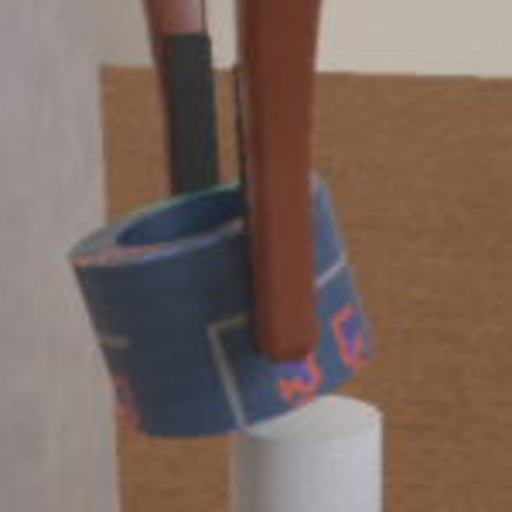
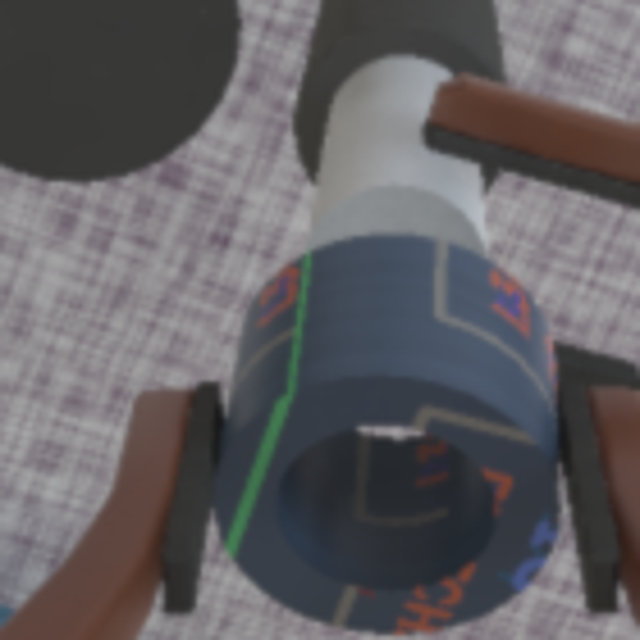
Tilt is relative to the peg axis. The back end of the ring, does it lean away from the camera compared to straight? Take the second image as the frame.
Yes
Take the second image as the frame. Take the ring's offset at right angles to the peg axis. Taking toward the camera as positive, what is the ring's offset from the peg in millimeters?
-6.3 mm
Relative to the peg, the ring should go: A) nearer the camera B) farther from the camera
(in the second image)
A
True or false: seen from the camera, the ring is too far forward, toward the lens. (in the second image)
False
